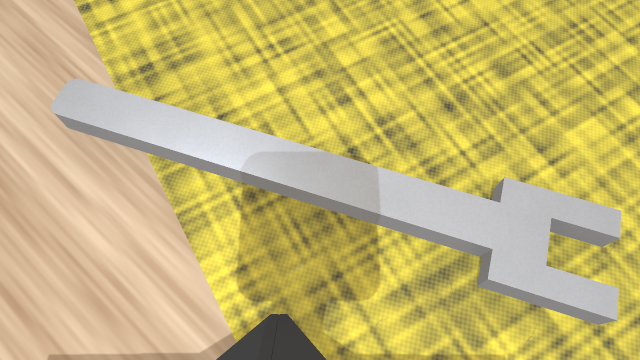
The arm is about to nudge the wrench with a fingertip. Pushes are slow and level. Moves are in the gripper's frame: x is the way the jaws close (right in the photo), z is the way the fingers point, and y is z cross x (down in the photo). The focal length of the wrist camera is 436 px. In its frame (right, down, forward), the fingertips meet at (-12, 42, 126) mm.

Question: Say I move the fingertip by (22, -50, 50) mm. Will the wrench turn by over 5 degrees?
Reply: Yes
